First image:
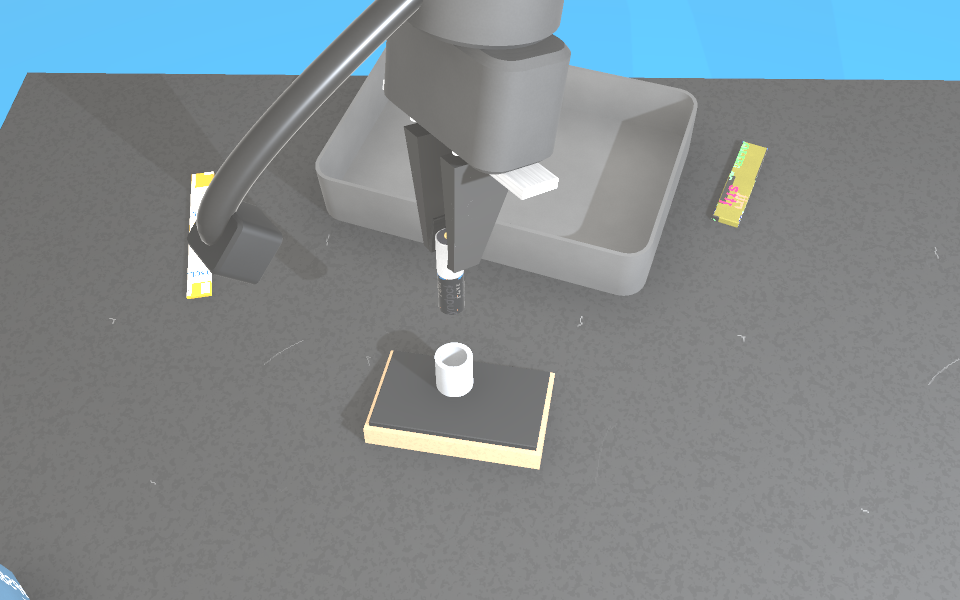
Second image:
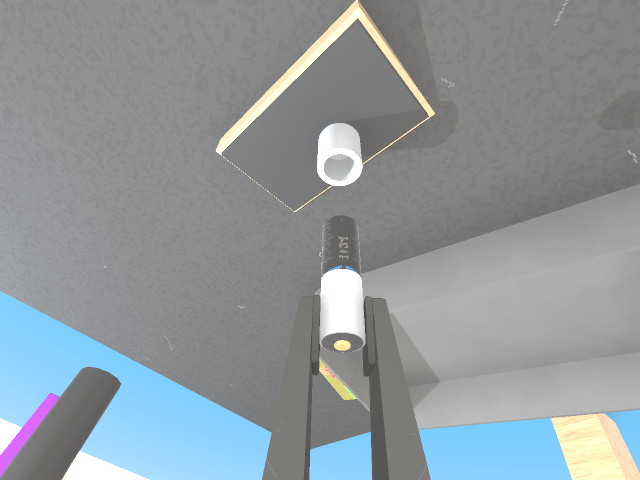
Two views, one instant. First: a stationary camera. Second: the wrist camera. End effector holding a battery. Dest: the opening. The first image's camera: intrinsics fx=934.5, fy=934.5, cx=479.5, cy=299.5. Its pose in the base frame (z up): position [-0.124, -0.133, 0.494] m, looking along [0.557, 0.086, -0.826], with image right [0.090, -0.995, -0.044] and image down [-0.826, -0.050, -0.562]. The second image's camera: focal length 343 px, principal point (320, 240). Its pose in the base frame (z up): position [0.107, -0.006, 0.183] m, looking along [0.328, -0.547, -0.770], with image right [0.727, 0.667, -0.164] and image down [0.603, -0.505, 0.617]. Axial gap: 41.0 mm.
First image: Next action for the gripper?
It's lined up and straight, so guide it straight in.
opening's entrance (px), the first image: (453, 356)
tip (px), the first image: (451, 306)
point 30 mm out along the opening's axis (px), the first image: (452, 320)
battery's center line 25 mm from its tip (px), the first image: (450, 272)
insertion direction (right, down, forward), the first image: [0.01, 0.71, 0.70]
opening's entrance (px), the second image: (339, 167)
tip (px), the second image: (340, 227)
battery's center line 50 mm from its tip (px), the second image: (342, 343)
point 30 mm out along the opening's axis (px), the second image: (340, 209)
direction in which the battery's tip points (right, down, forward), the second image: [0.03, -0.73, 0.68]
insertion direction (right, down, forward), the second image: [0.03, -0.73, 0.68]
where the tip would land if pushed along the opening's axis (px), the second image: (339, 167)
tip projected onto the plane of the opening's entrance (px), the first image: (453, 356)
